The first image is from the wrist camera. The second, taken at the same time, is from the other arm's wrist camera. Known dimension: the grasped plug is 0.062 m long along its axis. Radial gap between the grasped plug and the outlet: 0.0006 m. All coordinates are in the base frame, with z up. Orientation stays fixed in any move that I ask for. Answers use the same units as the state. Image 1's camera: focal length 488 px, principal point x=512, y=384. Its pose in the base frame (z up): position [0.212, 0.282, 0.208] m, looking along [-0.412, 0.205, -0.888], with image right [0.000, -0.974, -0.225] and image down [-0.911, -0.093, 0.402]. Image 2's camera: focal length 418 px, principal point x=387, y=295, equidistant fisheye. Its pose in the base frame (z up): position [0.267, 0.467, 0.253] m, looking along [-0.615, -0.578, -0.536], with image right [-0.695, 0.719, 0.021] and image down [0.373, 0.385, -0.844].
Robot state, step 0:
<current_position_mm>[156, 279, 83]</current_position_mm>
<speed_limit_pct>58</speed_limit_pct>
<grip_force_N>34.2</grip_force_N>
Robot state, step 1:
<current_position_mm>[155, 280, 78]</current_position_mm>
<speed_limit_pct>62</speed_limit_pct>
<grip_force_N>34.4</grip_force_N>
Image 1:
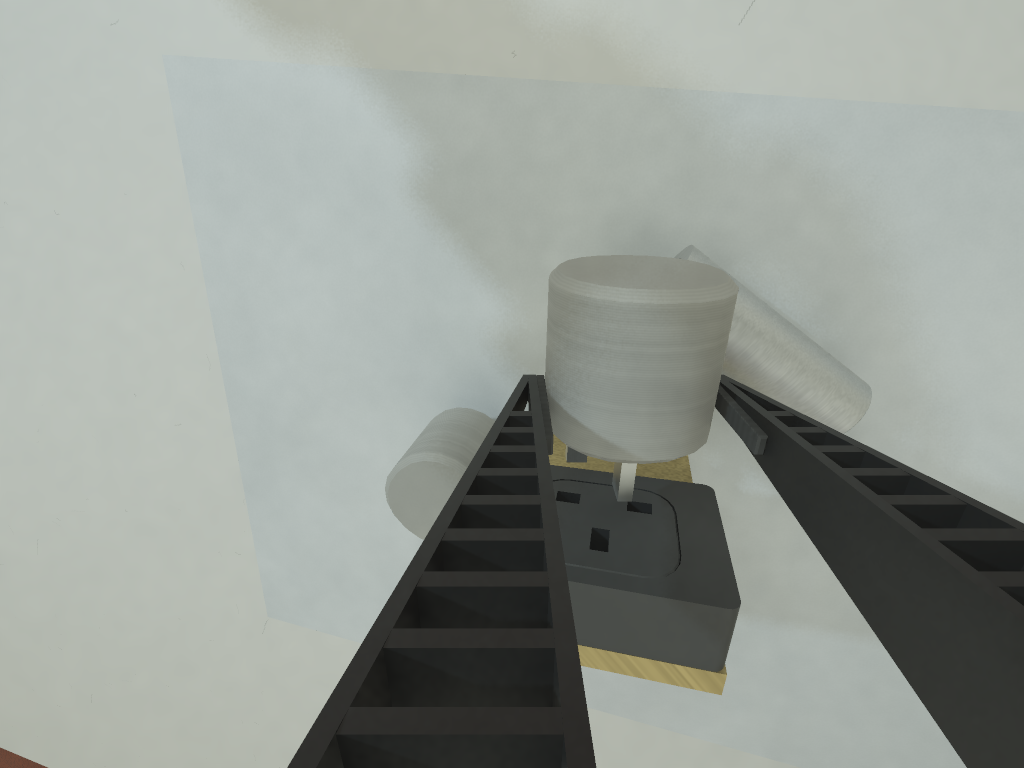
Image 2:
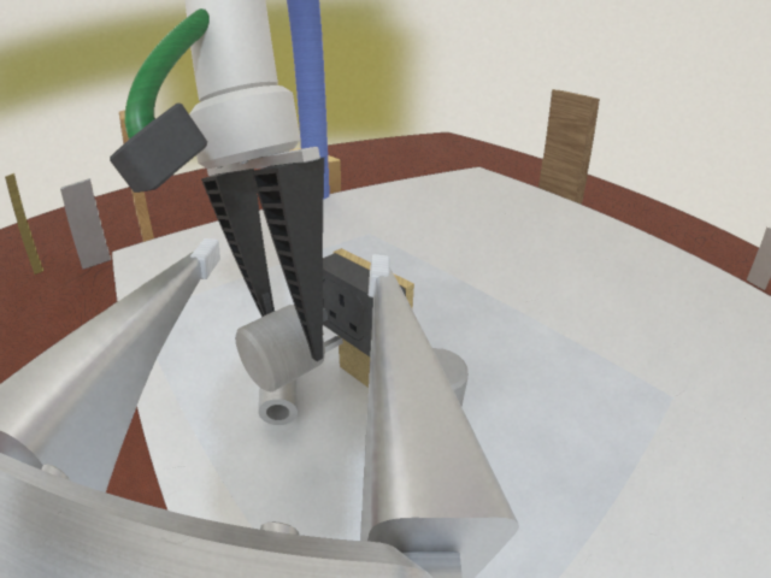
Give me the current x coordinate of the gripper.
155 mm
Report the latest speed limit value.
62%
